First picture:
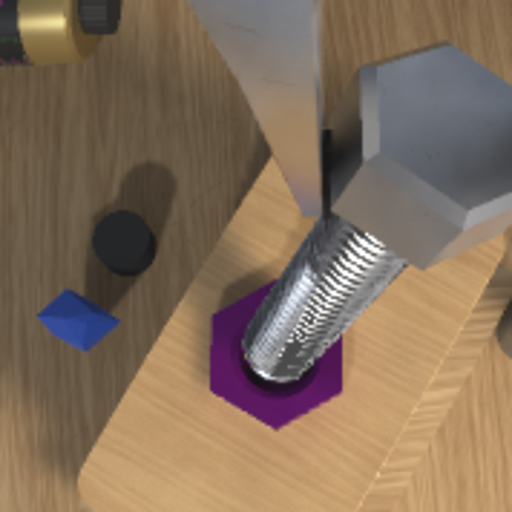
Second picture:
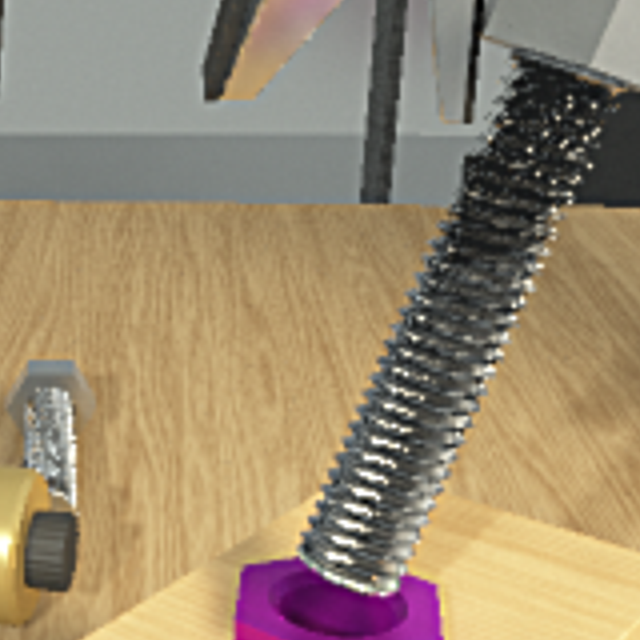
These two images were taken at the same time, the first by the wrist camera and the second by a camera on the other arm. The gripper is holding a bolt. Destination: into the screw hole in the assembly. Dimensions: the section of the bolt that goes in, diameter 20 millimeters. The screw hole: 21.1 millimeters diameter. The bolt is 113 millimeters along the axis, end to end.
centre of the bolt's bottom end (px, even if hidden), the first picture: [277, 347]
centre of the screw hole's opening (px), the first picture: [276, 352]
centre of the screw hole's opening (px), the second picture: [337, 601]
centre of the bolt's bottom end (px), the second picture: [344, 571]
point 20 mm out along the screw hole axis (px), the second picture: [345, 504]
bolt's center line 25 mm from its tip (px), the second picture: [399, 448]
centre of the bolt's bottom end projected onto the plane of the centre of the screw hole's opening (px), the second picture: [342, 600]
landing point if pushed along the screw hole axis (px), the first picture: [279, 350]
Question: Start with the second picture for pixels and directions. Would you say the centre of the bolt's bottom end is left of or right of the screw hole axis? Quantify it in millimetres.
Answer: 0.8 mm right
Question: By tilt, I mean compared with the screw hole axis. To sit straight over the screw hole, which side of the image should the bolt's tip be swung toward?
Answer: Right
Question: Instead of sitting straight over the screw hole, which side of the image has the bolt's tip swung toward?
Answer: Left
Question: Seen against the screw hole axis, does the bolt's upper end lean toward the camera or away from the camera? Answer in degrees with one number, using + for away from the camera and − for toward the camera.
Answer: +10
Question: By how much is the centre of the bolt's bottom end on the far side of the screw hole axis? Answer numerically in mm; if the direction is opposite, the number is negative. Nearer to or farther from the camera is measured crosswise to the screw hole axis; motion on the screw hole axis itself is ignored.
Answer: +0.5
